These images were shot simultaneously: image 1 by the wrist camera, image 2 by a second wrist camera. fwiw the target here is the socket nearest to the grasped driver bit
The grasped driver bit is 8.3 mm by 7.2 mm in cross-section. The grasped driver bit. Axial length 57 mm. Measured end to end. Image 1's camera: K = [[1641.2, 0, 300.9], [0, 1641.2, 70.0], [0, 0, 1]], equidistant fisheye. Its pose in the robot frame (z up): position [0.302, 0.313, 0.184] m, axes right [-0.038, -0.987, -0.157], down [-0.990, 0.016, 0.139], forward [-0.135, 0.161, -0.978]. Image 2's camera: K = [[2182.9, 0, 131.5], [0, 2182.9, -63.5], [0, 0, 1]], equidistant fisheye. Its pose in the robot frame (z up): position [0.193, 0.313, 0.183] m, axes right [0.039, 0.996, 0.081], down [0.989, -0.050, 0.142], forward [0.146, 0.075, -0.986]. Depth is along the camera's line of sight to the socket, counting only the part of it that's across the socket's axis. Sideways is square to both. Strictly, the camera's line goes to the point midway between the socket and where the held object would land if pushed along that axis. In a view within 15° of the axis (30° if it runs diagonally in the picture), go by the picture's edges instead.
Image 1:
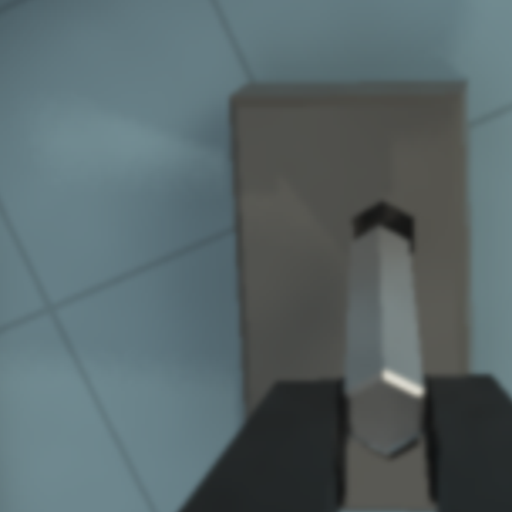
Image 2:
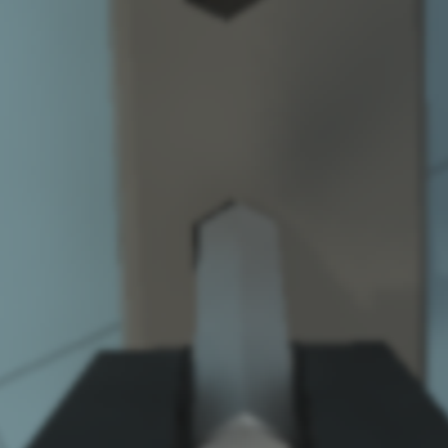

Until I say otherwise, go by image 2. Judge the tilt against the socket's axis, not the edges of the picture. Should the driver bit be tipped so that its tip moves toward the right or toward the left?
Its tip should move toward the left.

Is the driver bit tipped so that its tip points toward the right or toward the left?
Its tip points toward the right.

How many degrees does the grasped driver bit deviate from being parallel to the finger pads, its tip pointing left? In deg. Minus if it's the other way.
0

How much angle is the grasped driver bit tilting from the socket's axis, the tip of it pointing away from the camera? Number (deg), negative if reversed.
3

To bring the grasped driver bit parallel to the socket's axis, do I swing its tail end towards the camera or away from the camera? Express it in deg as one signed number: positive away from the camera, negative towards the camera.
3

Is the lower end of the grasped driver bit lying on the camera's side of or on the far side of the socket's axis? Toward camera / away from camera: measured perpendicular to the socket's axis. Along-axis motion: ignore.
Camera's side
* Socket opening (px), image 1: (383, 234)
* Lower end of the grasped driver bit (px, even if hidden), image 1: (379, 257)
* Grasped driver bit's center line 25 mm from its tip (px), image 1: (381, 315)
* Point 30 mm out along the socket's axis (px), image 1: (353, 299)
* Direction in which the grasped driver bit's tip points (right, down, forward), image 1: [0.04, -0.14, 0.99]
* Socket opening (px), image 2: (232, 245)
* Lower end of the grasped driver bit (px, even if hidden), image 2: (238, 243)
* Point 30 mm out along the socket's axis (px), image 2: (277, 345)
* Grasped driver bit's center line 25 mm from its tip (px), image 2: (241, 327)
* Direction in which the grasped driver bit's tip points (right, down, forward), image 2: [0.04, -0.14, 0.99]
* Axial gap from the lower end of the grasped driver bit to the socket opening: 5.0 mm
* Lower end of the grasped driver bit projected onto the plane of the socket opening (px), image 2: (231, 228)
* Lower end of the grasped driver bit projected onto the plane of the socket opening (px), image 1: (384, 247)

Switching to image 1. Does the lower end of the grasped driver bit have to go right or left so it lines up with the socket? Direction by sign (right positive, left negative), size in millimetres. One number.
-0.7

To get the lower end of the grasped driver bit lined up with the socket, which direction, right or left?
Left
